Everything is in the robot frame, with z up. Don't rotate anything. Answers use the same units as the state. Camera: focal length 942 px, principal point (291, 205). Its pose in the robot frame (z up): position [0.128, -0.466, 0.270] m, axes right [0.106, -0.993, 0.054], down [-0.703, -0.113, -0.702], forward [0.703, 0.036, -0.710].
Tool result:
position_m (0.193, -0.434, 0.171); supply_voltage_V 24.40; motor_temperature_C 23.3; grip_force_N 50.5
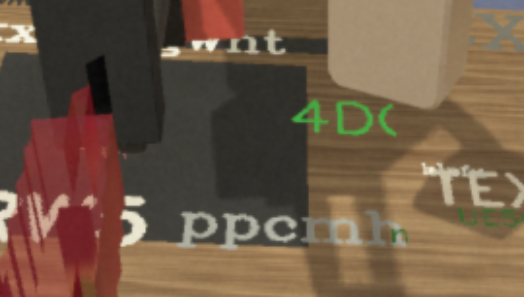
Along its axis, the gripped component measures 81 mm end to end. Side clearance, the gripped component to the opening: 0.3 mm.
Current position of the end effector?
(0.193, -0.434, 0.171)
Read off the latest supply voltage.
24.40 V
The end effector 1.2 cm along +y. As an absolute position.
(0.193, -0.422, 0.171)
